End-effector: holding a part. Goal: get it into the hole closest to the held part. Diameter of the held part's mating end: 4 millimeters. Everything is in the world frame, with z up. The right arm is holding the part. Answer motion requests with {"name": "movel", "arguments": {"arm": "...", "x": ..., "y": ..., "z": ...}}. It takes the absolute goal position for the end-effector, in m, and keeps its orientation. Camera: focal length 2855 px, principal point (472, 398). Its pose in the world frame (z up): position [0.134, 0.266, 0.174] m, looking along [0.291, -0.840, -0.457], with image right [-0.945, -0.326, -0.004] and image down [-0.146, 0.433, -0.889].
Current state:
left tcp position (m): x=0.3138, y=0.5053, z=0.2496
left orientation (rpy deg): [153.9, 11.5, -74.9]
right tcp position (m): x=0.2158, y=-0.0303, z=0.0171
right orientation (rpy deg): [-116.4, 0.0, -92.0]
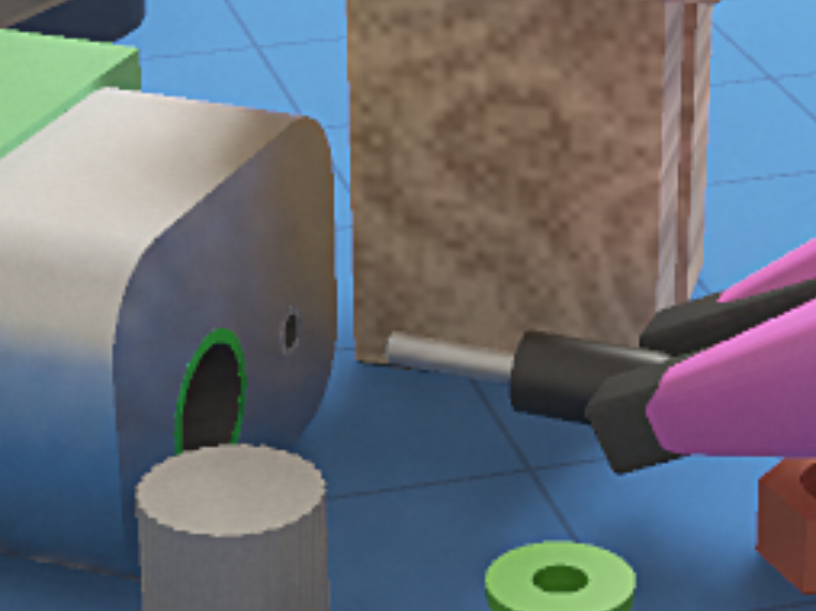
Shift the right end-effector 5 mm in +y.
{"name": "movel", "arguments": {"arm": "right", "x": 0.2158, "y": -0.0253, "z": 0.0171}}

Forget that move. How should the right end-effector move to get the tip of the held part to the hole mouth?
{"name": "movel", "arguments": {"arm": "right", "x": 0.2291, "y": -0.0308, "z": 0.0170}}
